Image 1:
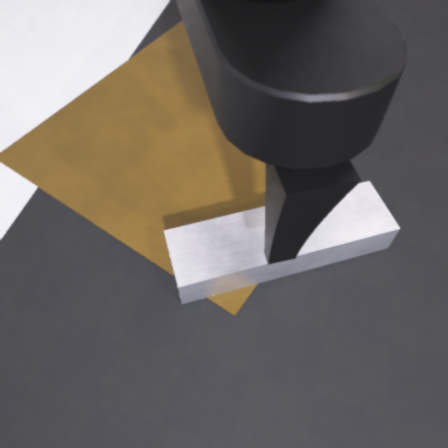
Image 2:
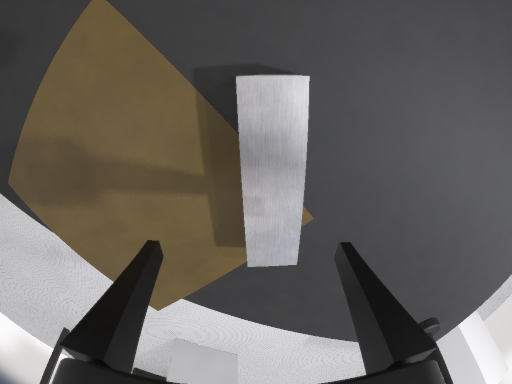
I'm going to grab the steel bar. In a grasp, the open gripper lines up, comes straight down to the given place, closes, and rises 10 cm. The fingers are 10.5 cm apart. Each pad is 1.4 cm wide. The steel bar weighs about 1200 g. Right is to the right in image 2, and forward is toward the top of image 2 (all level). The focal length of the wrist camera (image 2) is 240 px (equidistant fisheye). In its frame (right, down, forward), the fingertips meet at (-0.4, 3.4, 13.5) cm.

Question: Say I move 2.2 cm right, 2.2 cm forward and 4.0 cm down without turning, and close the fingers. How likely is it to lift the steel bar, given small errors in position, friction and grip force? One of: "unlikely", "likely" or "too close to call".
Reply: too close to call

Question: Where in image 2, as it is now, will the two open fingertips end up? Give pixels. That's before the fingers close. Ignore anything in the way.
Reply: (202, 184) and (353, 186)

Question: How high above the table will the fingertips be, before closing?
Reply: 2.4 cm

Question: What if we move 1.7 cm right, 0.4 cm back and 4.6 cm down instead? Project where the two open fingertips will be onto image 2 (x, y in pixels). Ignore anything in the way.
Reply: (202, 211) and (339, 212)

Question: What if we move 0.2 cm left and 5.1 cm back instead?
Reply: (176, 298) and (318, 299)
